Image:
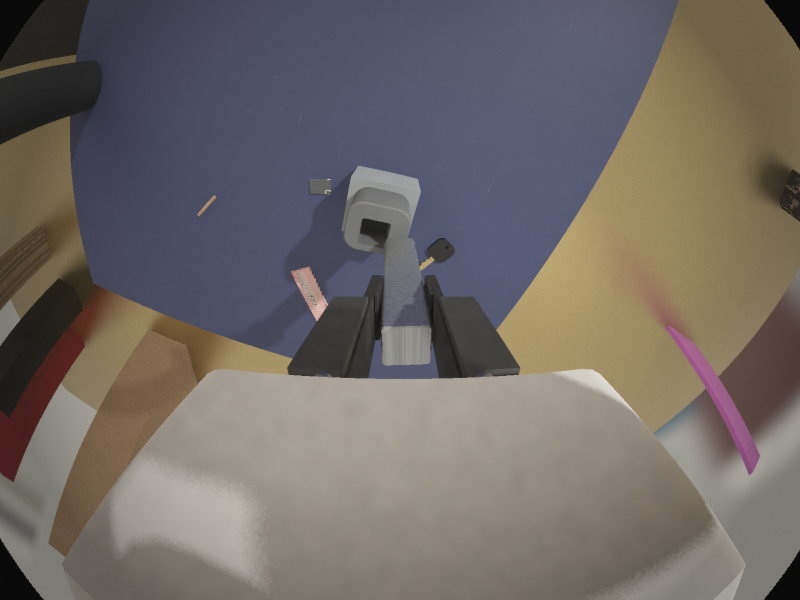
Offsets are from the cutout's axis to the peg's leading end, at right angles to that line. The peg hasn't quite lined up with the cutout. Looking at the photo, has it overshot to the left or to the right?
It has overshot to the right.
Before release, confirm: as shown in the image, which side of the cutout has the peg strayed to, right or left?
Right
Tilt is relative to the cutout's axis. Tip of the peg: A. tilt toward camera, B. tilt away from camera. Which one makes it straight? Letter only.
A
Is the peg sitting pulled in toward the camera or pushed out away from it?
Pushed out away from the camera, 11.2 mm.
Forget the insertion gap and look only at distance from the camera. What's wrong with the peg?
Too far from the camera.
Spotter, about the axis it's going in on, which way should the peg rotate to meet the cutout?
Clockwise
